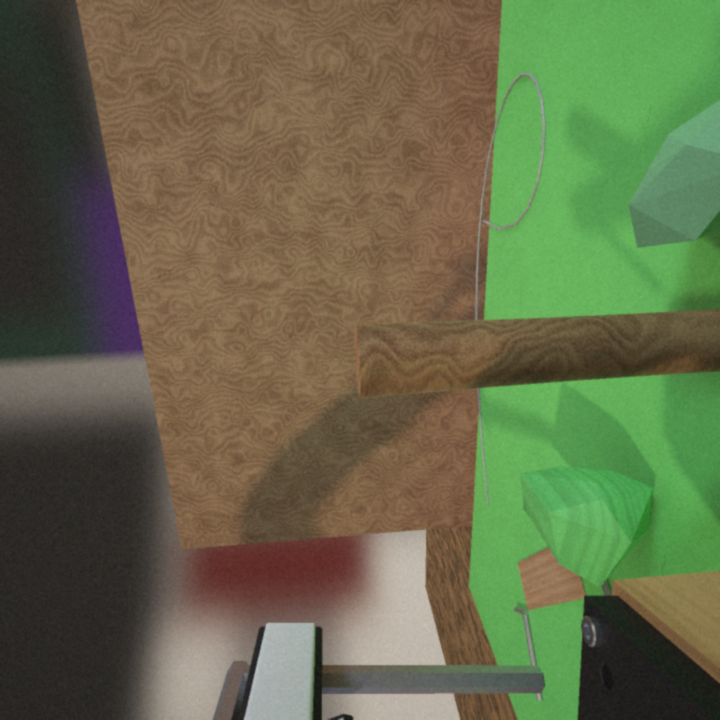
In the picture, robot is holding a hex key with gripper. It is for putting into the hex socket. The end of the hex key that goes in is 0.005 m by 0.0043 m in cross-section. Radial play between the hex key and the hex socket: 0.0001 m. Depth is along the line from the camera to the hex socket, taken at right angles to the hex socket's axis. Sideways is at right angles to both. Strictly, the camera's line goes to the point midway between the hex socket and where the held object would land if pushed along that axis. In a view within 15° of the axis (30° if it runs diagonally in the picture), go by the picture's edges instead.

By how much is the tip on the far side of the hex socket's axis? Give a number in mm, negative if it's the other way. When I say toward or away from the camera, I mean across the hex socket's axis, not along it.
-3.7

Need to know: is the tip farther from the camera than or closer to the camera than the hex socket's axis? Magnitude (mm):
3.7 mm closer
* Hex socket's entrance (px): (606, 677)
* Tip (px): (540, 679)
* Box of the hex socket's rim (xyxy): [600, 664, 612, 690]
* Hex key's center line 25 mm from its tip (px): (421, 679)
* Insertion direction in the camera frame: [1.00, 0.04, 0.07]
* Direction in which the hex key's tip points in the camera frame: [1.00, 0.04, 0.07]

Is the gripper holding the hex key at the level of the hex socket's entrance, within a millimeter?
No
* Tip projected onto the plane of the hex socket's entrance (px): (615, 678)
